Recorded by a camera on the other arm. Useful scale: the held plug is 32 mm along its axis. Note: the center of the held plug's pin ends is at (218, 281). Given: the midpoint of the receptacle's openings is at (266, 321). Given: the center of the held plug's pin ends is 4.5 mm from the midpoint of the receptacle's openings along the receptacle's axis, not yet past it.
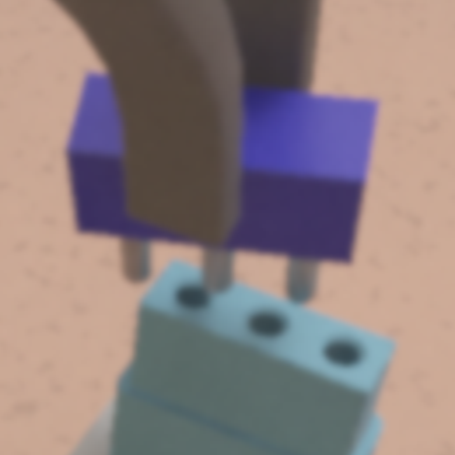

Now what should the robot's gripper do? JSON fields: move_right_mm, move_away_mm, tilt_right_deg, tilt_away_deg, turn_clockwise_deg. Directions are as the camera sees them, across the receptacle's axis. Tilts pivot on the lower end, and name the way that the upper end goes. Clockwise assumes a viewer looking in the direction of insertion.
{"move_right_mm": 8.1, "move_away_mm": -1.5, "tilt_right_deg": 5, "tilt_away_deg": 16, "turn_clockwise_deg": 16}

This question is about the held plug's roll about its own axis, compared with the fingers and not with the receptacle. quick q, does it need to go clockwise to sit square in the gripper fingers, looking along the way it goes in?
yes

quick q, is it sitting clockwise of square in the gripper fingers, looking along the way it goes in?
no

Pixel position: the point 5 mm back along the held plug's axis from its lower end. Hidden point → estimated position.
(218, 259)
